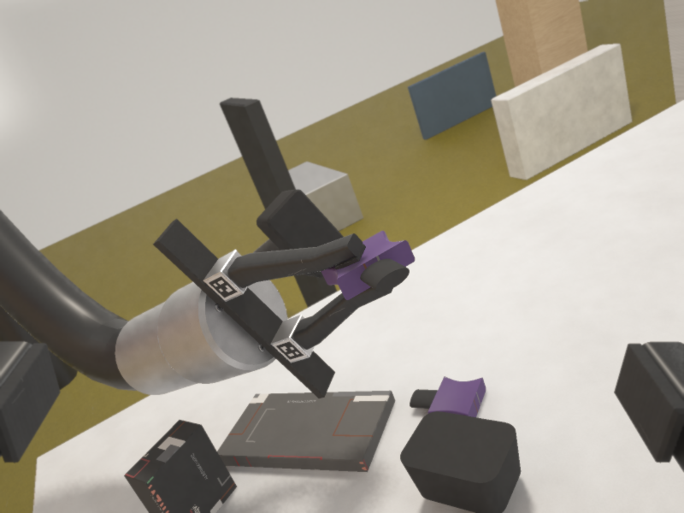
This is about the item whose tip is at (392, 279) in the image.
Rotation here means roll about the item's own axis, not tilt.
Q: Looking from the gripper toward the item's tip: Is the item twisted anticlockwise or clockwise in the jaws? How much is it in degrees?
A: Anticlockwise, 16°
